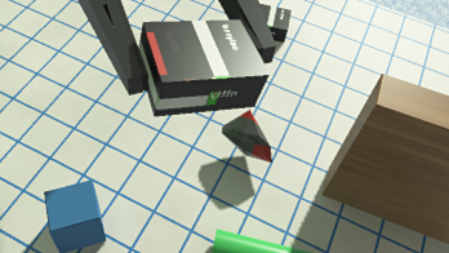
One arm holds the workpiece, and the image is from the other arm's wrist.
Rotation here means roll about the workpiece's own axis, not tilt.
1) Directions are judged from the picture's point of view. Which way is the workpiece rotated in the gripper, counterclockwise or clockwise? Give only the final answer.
Clockwise

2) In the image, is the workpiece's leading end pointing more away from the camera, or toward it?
Toward

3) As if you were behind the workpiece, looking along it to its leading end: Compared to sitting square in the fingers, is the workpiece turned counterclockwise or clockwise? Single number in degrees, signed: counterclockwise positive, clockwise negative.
10
